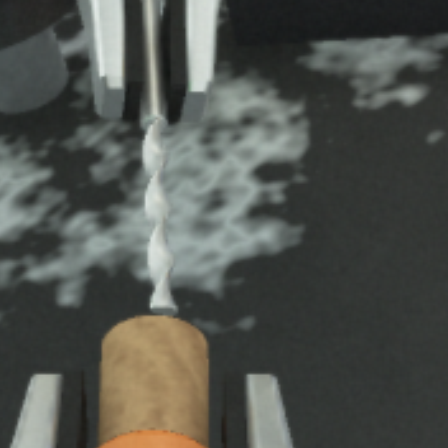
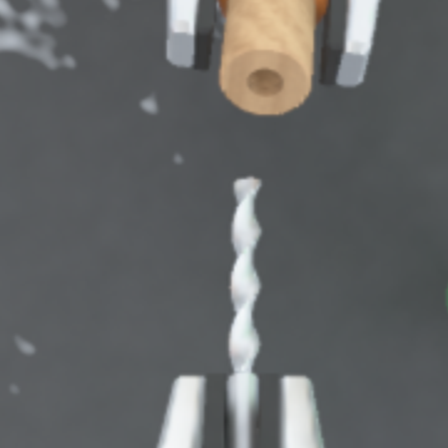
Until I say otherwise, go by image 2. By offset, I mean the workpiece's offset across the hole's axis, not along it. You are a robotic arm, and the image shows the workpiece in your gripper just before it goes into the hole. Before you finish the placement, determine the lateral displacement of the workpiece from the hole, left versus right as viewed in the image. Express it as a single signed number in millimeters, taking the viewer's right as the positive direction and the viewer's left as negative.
-1.1 mm
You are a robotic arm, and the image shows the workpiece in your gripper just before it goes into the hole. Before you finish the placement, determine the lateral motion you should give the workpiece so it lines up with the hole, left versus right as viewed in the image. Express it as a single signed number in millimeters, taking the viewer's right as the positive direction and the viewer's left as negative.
+1.1 mm
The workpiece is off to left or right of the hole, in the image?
Left
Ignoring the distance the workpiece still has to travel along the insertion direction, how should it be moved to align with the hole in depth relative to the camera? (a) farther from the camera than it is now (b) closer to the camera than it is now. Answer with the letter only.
b
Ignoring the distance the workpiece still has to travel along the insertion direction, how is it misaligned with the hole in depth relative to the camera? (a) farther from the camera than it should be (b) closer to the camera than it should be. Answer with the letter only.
a
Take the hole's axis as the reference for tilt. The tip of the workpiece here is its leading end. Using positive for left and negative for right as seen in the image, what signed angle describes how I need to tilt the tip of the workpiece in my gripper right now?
-3°
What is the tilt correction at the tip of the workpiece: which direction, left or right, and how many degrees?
Right, 3°
